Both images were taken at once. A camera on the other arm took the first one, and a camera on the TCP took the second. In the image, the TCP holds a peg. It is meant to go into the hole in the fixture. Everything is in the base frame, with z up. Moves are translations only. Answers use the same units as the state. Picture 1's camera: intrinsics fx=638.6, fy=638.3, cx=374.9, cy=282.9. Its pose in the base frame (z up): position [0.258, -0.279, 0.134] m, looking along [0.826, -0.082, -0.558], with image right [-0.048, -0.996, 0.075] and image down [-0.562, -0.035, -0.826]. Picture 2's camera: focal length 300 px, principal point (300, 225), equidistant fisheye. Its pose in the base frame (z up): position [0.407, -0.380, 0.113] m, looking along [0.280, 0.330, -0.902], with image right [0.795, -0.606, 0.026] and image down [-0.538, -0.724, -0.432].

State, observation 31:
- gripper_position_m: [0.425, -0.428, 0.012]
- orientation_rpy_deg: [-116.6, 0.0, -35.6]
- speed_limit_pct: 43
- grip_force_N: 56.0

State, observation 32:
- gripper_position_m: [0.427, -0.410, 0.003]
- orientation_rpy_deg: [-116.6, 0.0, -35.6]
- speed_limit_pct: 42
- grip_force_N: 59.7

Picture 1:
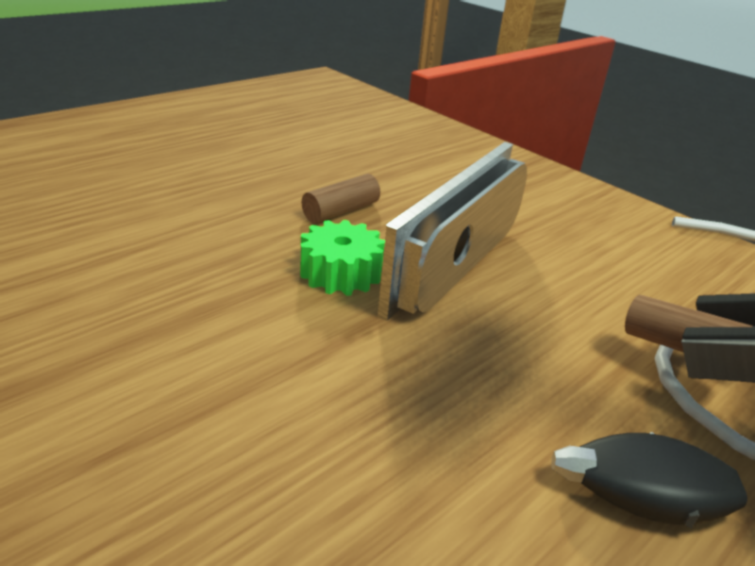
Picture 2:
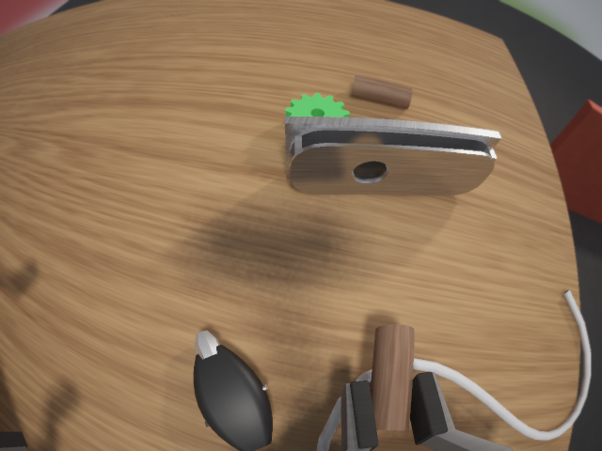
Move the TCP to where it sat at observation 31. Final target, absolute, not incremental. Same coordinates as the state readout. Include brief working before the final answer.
Now at [0.427, -0.410, 0.003]
Move by [-0.002, -0.018, 0.009]
x: 0.427 - 0.002 = 0.425
y: -0.410 - 0.018 = -0.428
z: 0.003 + 0.009 = 0.012
=> [0.425, -0.428, 0.012]

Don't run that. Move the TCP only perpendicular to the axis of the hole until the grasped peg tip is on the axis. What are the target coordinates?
[0.425, -0.409, 0.007]
